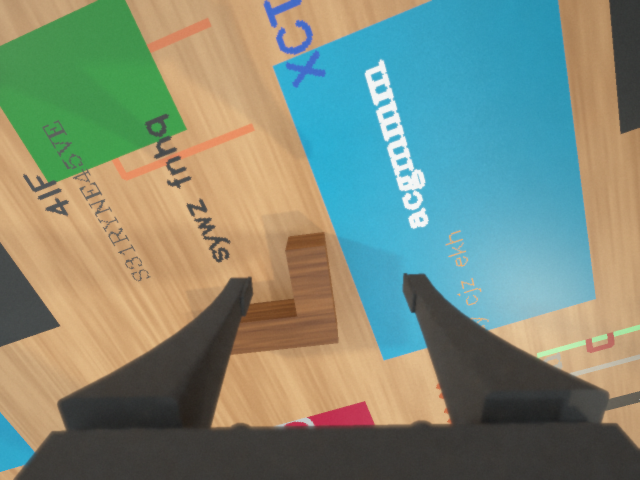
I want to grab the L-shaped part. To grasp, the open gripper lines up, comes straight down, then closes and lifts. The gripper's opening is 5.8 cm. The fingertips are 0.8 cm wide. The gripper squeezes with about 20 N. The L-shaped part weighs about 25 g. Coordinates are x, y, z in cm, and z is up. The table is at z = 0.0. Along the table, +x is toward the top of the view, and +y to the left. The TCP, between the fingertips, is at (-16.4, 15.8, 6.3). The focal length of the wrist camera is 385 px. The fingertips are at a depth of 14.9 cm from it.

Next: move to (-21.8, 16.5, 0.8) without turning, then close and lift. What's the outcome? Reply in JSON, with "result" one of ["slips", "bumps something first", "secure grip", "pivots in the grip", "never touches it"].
{"result": "bumps something first"}

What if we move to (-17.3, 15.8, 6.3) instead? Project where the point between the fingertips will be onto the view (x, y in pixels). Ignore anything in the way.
(327, 305)

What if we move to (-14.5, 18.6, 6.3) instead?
(251, 238)

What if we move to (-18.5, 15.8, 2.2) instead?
(326, 283)

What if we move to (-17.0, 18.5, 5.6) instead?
(261, 288)

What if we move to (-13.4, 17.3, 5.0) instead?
(287, 200)

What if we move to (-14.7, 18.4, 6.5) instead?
(257, 246)
